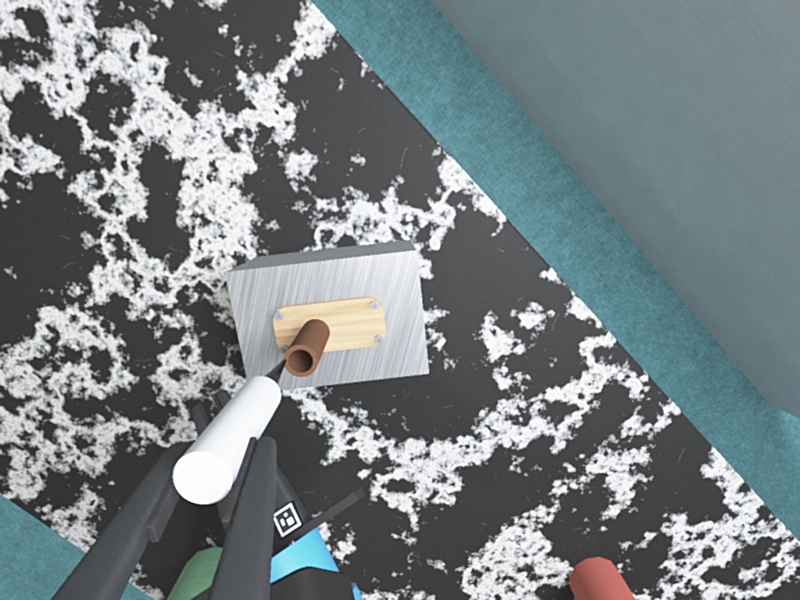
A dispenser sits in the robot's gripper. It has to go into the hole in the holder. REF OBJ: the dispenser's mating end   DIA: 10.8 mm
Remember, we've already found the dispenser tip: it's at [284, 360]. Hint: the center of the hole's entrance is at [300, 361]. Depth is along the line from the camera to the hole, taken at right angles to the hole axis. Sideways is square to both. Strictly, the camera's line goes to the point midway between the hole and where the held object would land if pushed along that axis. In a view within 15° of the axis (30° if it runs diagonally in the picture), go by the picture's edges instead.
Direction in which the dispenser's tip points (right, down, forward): [-0.03, -0.19, 0.98]
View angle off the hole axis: 24.1°
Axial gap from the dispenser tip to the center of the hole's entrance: 1.7 mm
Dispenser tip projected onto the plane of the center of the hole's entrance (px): [285, 359]

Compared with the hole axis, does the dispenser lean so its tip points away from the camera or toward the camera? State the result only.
Away

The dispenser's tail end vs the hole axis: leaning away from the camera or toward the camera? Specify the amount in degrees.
1.9° toward
